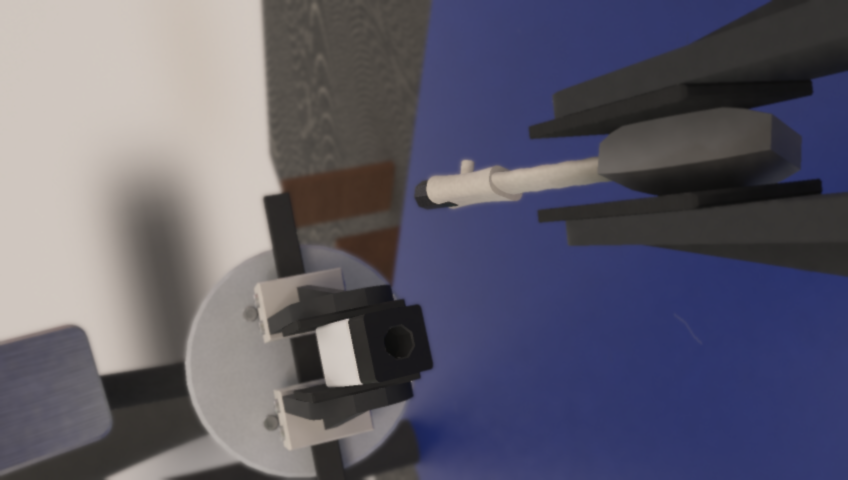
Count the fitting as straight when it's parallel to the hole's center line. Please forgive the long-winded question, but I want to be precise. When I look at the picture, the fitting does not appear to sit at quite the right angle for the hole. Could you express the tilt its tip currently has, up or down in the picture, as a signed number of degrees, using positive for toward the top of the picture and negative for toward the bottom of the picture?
+10.9°
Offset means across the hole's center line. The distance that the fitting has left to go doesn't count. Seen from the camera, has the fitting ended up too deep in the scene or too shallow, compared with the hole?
Too deep
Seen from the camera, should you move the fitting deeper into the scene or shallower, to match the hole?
Shallower
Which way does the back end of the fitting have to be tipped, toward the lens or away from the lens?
Toward the lens
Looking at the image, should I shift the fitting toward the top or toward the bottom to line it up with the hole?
Shift it toward the bottom of the image.
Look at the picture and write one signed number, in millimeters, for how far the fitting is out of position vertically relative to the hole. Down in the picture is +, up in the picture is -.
-26 mm
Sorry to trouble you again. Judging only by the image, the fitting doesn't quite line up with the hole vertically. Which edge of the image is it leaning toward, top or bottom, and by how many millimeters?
Top, 26 mm
